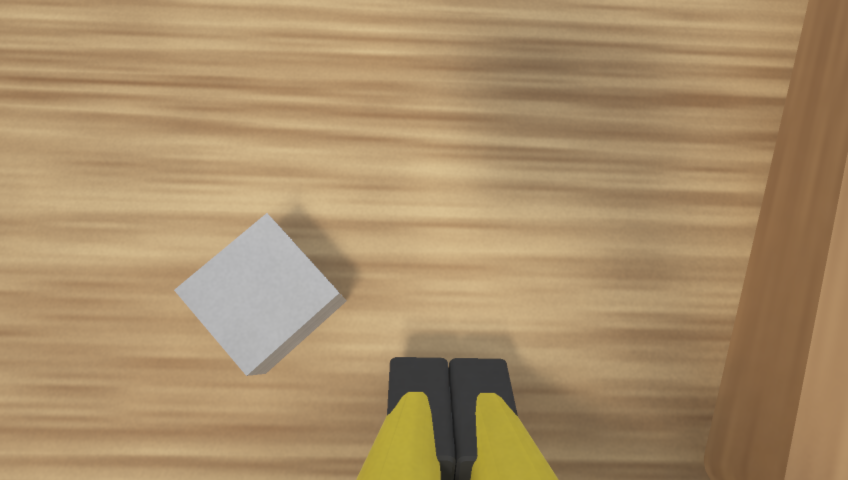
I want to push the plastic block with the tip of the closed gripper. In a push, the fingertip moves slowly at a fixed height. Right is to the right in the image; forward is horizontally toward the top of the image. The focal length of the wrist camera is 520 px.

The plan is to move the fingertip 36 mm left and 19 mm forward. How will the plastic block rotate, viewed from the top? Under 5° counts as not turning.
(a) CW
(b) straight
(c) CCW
c
